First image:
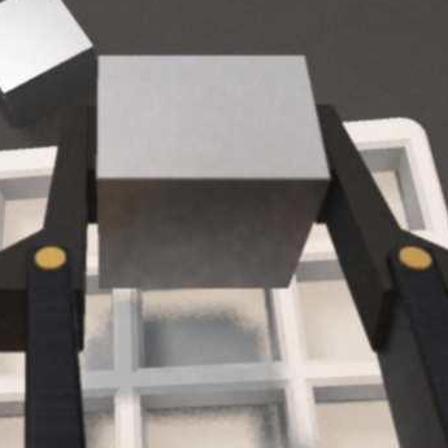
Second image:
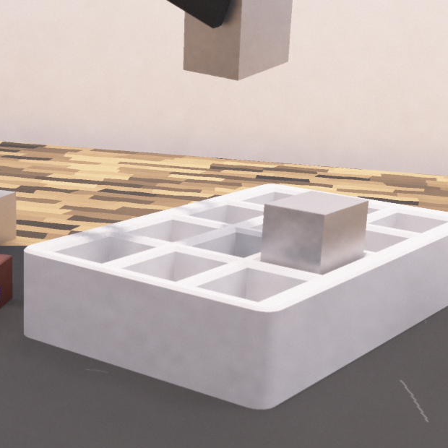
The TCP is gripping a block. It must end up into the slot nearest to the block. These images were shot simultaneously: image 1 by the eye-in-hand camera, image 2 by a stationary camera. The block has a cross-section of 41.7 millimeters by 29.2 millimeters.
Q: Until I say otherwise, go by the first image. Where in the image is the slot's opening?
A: (205,312)
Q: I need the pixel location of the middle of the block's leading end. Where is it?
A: (189,230)
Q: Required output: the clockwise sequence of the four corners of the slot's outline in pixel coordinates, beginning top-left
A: (135,269), (268,261), (281,359), (138,366)
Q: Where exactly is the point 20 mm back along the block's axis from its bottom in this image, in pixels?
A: (196,184)
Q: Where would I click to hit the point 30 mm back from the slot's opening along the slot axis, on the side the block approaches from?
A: (199,278)
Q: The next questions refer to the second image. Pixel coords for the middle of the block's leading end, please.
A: (236,66)
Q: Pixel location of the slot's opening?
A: (239,241)
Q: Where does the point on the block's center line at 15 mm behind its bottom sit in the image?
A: (238,32)
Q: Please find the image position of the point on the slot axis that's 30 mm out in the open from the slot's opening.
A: (243,178)
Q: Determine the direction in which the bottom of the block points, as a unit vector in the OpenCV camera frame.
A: [0.00, 0.90, 0.44]
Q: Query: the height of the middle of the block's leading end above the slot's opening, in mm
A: 80.5
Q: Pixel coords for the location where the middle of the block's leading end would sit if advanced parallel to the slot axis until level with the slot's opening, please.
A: (226,238)
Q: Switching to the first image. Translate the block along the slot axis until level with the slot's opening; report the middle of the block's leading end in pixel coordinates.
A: (206,335)
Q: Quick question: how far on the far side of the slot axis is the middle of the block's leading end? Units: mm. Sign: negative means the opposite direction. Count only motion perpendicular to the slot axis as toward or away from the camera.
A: -7.2
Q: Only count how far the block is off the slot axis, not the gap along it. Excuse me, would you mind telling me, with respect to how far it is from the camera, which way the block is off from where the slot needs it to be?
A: Too near the camera
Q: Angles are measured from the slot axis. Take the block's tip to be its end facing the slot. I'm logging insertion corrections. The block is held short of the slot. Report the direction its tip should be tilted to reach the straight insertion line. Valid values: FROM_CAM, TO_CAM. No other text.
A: FROM_CAM
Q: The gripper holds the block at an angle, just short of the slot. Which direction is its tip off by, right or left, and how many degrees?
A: Left, 9 degrees
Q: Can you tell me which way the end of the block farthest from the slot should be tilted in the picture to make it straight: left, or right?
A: Left
